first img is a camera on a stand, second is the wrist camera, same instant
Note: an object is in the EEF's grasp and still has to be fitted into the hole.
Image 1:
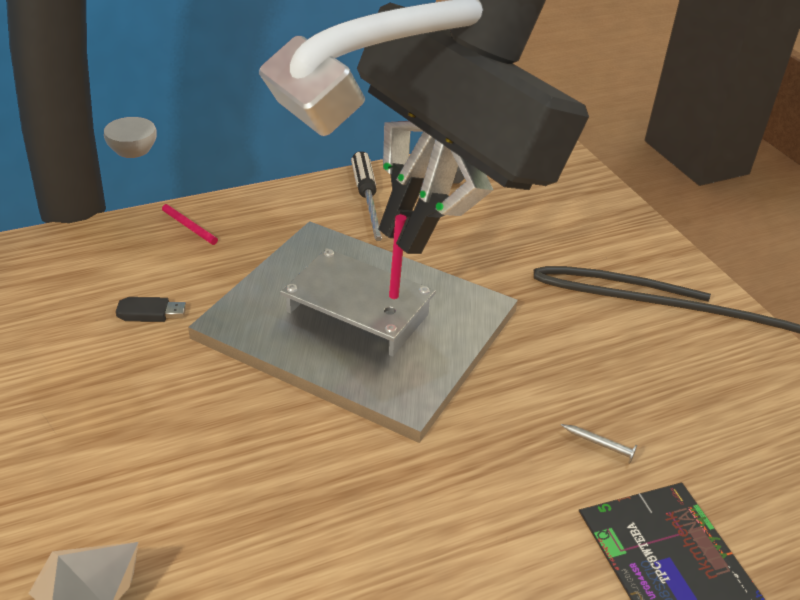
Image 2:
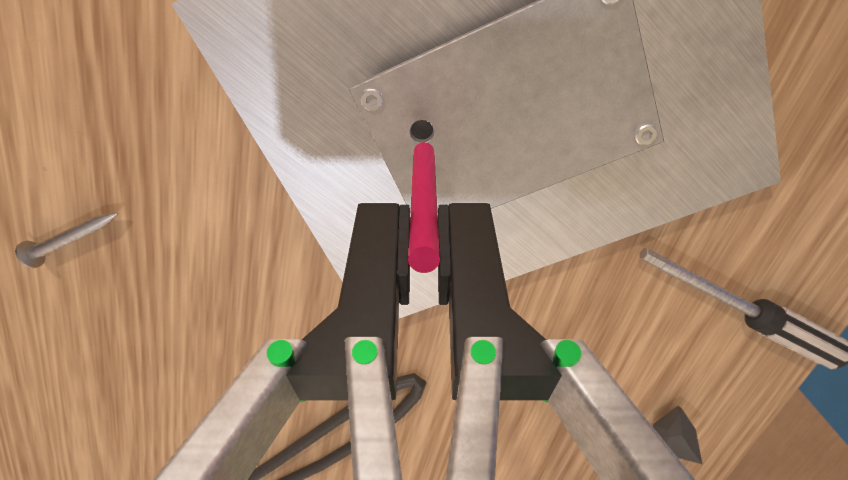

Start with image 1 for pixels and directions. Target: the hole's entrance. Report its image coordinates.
(389, 310)

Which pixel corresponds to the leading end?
(393, 296)

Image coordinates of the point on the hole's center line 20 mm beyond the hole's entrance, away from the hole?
(391, 286)

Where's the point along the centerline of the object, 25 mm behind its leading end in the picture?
(396, 264)

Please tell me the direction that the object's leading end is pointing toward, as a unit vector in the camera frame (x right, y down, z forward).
[-0.07, 0.77, 0.63]

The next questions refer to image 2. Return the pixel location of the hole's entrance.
(421, 131)

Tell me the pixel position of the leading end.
(423, 152)

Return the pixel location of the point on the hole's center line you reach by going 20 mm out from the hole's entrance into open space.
(422, 152)

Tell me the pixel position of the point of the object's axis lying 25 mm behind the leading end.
(423, 186)

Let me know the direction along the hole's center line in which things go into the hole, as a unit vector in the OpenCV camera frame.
[0.00, -0.49, 0.87]

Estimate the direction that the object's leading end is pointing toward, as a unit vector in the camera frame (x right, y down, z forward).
[0.00, -0.51, 0.86]

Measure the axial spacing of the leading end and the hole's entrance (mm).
10.3

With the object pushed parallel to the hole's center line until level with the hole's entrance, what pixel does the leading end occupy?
(423, 141)

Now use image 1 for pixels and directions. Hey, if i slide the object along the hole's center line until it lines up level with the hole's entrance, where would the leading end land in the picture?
(393, 308)

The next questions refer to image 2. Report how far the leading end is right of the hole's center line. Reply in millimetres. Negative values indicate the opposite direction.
+0.6

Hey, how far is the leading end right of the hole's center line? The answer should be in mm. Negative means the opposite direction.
+0.6

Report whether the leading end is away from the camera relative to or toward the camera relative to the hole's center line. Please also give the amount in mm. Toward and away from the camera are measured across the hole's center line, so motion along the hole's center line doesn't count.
3.2 mm away

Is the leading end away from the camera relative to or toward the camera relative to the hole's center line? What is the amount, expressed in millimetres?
3.2 mm away

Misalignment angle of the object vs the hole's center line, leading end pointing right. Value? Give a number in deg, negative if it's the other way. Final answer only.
0

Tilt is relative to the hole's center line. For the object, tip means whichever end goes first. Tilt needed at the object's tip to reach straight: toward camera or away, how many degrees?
Away, 2°

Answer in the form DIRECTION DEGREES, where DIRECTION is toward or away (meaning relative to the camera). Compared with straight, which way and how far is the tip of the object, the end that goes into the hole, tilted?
toward 2

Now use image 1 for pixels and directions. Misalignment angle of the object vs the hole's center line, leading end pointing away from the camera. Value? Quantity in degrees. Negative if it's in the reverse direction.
-1

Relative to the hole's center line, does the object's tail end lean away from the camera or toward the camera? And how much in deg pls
1 degree away
